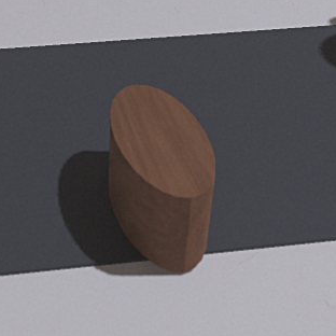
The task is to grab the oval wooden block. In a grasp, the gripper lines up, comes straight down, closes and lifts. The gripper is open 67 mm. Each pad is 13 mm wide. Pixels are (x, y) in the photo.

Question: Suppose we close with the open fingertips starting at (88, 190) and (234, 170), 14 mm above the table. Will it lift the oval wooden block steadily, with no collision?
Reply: Yes
